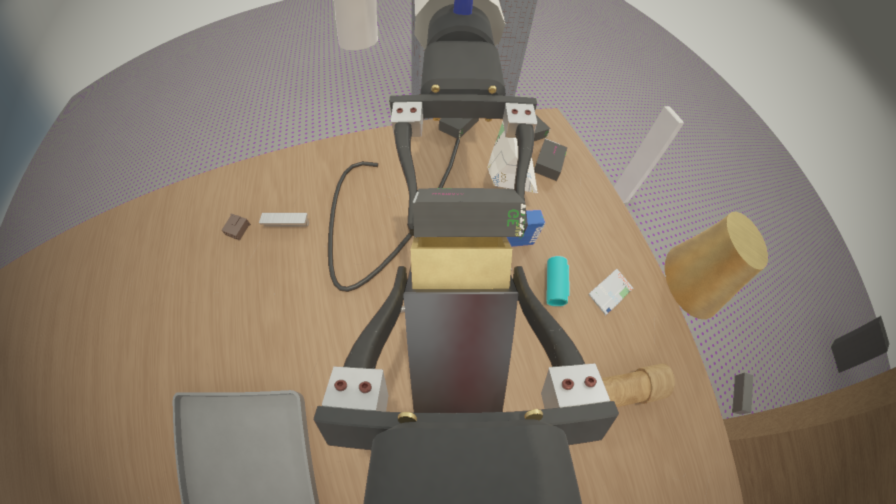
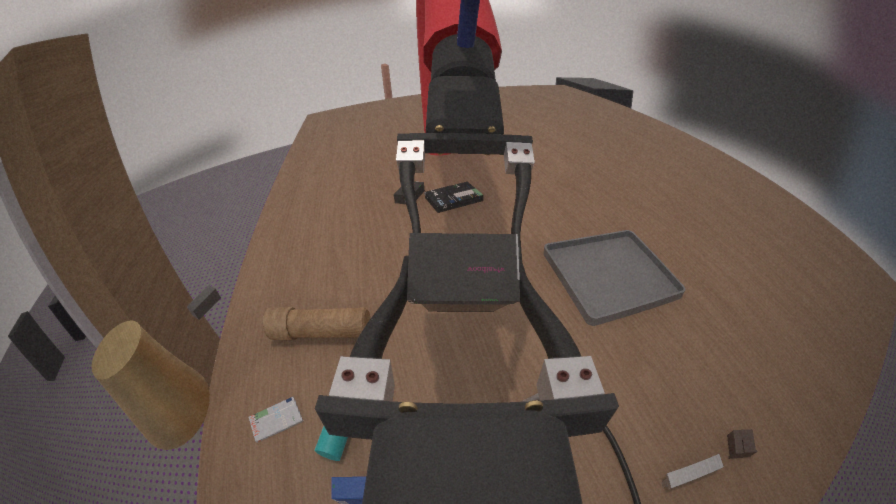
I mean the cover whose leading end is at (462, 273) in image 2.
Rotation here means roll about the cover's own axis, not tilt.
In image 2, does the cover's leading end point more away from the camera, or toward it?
Away
